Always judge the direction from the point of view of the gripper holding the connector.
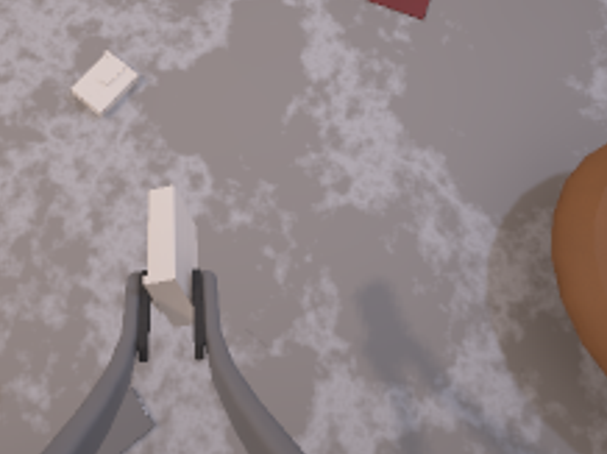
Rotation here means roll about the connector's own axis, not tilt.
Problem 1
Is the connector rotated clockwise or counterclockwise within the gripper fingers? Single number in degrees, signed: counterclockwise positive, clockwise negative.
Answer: +17

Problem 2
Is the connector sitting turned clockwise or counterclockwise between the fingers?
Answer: counterclockwise
